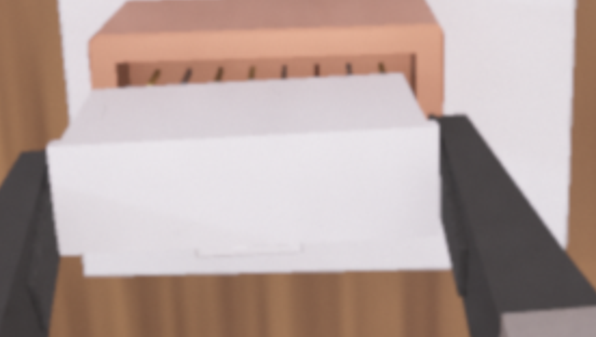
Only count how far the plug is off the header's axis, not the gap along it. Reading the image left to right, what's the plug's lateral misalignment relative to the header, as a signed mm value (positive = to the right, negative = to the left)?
-2 mm
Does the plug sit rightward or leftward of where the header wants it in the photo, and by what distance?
Leftward, 2 mm
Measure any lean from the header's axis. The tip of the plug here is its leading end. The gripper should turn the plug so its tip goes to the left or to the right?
So the tip goes to the right.
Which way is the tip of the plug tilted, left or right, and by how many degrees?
Left, 2 degrees
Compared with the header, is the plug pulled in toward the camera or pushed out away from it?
Pushed out
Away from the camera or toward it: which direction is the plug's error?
Away from the camera.
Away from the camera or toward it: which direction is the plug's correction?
Toward the camera.
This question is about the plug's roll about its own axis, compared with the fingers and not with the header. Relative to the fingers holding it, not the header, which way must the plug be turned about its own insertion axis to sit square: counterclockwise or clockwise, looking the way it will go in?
Counterclockwise
